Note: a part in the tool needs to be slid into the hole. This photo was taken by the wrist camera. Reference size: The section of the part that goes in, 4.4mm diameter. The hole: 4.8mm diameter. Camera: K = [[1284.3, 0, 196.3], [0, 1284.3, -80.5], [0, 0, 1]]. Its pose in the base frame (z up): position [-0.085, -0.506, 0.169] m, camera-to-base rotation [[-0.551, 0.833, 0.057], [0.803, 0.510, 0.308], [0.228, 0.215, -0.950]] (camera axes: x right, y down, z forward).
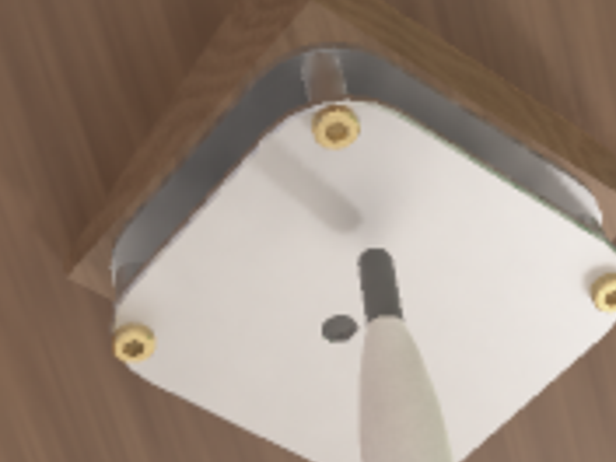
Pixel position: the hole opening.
x=339, y=329
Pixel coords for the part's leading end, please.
x=375, y=260
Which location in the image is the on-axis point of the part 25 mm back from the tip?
x=401, y=423
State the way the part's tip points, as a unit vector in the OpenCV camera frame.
[0.01, -0.46, 0.89]
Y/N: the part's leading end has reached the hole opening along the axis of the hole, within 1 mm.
No
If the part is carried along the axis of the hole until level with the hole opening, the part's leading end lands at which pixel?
x=370, y=242
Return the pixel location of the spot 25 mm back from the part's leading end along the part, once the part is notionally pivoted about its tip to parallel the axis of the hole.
x=415, y=422
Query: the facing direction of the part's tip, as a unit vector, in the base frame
[-0.34, 0.05, -0.94]
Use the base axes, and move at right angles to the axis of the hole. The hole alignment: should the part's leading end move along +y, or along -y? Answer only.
+y
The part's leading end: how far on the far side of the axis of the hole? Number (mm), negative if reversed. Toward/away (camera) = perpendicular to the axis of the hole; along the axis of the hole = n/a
-13.5
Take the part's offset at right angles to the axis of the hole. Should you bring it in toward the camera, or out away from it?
Out away from it
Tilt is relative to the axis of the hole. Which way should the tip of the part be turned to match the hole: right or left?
Left
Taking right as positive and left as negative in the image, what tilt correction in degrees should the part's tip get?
-4°
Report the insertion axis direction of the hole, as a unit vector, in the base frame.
[-0.30, 0.00, -0.95]
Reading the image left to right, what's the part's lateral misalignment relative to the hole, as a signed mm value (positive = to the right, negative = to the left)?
+6.4 mm
